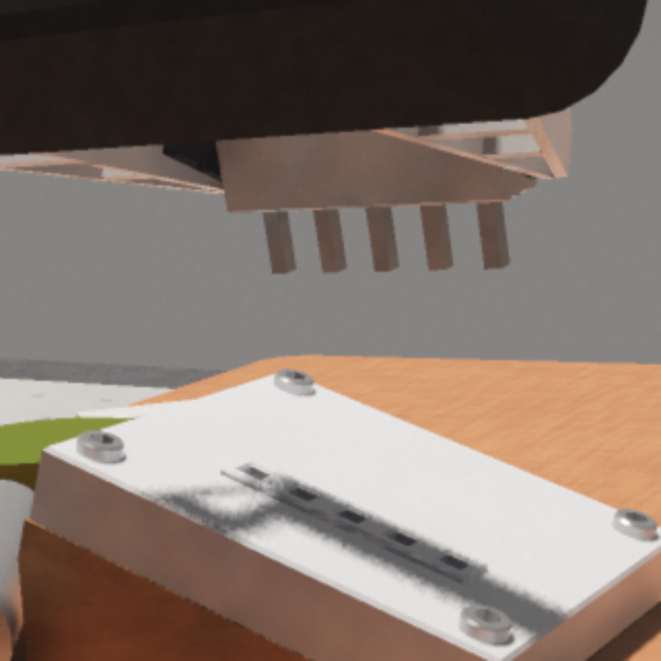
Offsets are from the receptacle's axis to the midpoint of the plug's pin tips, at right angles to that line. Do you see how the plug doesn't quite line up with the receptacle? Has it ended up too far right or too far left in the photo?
It's ended up too far left.
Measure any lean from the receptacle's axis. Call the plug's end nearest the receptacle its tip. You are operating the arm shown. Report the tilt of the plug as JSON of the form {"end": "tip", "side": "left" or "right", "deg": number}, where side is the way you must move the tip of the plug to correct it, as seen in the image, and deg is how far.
{"end": "tip", "side": "left", "deg": 21}
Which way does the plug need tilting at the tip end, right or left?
Left
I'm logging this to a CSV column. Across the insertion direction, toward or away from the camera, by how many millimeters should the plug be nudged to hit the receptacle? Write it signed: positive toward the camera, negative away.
1.1
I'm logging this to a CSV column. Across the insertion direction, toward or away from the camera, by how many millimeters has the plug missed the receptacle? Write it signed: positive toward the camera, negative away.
-1.1
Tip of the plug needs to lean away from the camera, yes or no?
Yes
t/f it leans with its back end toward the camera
false
